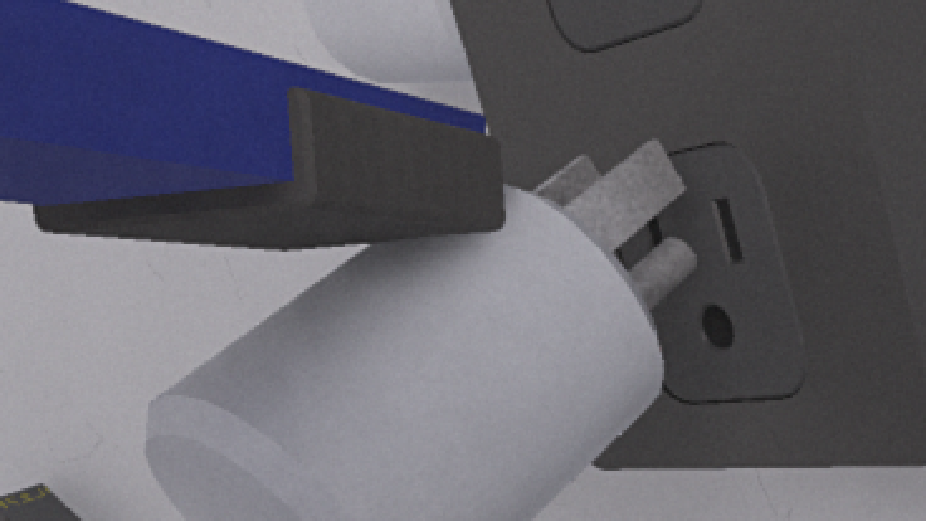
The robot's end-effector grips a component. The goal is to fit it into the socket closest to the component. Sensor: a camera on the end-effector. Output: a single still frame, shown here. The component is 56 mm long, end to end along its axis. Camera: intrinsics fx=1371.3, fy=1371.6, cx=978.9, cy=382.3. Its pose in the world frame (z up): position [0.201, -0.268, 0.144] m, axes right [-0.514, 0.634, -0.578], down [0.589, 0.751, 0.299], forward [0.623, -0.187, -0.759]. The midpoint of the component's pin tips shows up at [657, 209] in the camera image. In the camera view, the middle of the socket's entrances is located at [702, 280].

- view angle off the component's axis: 55 degrees
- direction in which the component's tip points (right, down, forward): [0.49, -0.61, 0.62]
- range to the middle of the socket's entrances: 16.6 cm
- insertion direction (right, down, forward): [0.58, -0.30, 0.76]
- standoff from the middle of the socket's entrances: 3.8 mm
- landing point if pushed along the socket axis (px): [682, 202]
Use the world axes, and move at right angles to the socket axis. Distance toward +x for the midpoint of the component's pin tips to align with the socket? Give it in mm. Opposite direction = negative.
+5.5
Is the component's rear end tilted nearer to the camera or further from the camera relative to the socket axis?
further
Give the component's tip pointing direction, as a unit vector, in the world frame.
[-0.22, -0.27, -0.94]
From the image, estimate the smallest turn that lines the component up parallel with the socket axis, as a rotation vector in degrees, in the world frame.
[16, -13, 0]
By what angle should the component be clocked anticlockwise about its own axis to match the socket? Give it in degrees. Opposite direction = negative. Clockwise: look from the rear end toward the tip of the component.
+1
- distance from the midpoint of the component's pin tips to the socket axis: 9.4 mm
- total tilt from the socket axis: 20 degrees
